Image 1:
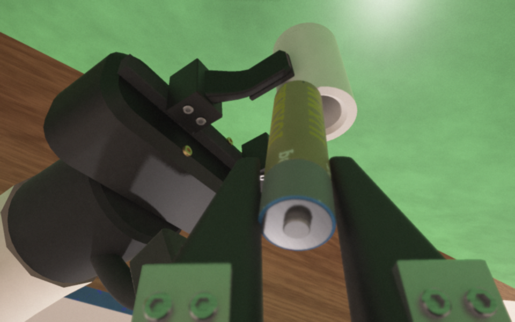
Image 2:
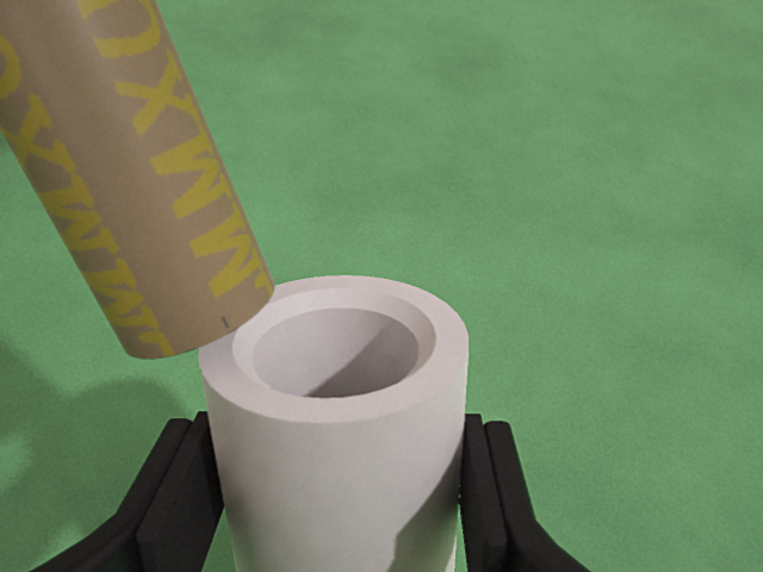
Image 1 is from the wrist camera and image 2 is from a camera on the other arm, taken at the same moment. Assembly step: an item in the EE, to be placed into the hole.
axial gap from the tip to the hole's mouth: 3.8 mm
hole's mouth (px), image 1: (317, 117)
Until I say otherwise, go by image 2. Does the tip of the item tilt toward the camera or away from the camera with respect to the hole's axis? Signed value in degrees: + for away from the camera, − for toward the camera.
-6
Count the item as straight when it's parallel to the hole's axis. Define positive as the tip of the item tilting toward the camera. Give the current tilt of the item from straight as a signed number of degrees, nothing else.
6
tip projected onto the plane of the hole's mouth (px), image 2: (206, 342)
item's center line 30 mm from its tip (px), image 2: (74, 53)
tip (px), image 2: (202, 315)
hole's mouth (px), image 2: (335, 335)
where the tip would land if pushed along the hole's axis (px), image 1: (296, 95)
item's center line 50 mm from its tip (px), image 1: (297, 185)
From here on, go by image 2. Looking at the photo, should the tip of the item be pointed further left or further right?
It should be pointed further left.
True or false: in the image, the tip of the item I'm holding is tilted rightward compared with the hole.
True
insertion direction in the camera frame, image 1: [-0.03, -0.77, 0.63]
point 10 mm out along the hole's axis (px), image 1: (321, 134)
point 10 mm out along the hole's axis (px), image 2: (331, 260)
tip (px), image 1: (297, 102)
